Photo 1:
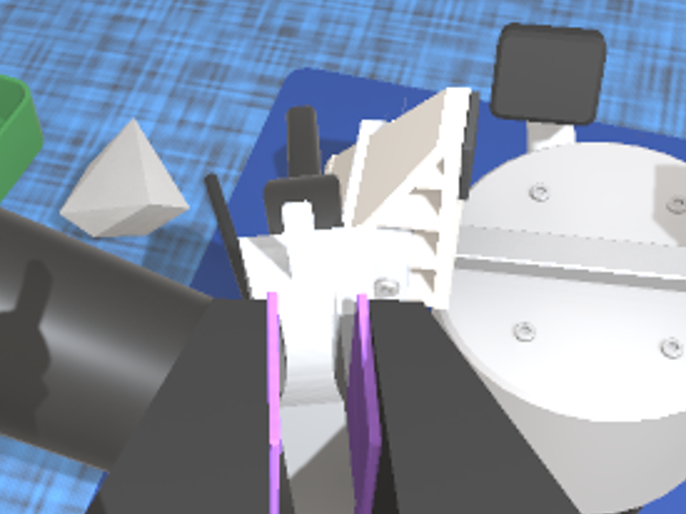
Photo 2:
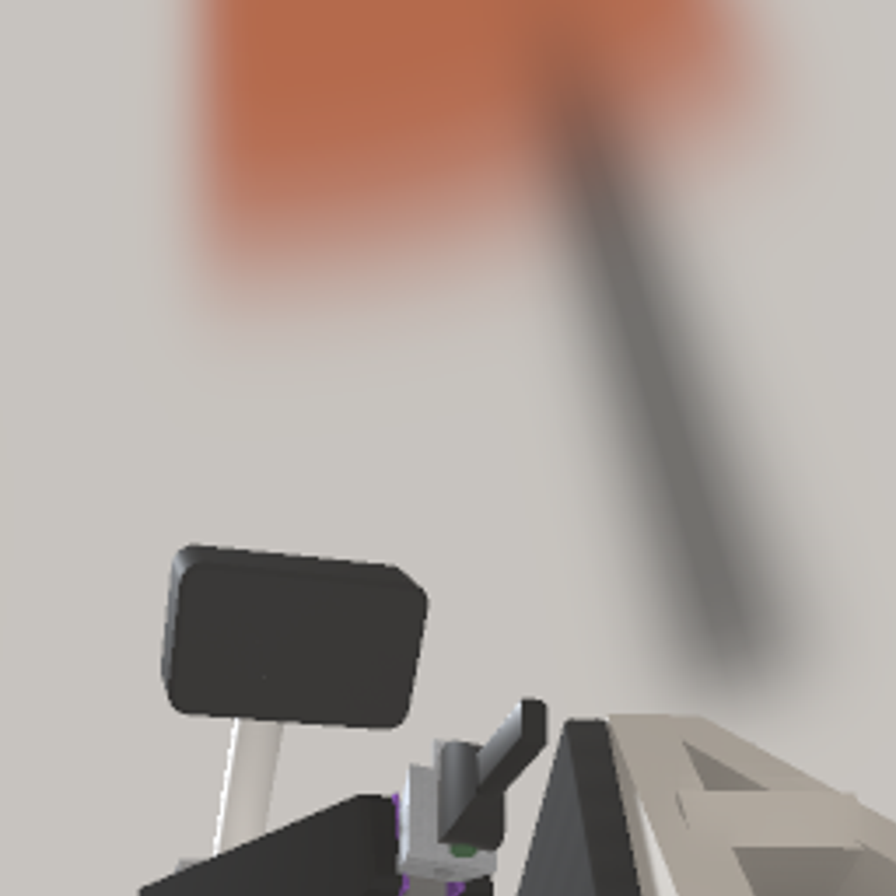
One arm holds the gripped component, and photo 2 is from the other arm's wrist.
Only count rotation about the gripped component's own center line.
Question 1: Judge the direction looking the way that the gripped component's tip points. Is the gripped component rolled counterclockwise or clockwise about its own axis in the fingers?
Counterclockwise
